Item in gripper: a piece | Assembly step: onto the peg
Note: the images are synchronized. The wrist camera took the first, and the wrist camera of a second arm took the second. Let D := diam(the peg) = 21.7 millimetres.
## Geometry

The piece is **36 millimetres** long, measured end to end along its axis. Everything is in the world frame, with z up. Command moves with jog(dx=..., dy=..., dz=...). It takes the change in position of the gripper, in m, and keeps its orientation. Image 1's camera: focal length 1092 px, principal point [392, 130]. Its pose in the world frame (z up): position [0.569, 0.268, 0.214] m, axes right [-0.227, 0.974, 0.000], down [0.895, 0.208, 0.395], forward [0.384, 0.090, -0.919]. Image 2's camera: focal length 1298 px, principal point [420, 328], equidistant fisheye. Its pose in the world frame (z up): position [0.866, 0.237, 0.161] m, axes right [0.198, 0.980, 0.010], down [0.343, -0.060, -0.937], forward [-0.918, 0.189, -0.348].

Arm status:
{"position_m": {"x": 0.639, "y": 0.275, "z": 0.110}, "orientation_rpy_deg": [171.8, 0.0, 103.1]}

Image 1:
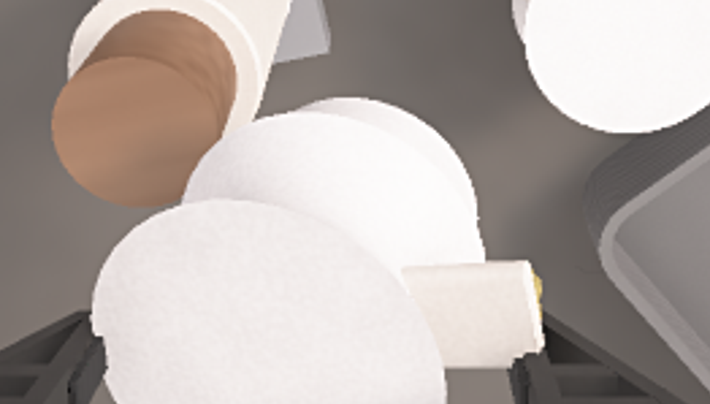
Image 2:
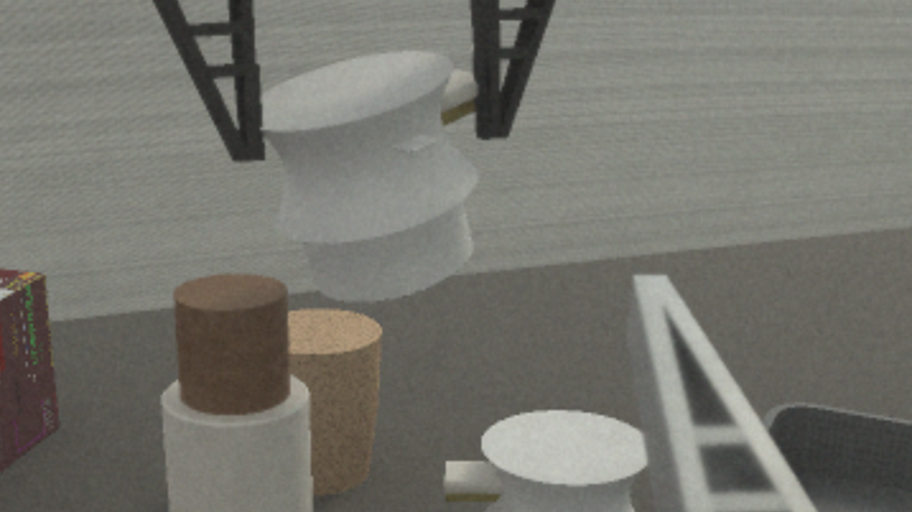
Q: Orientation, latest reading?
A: [171.8, 0.0, 103.1]
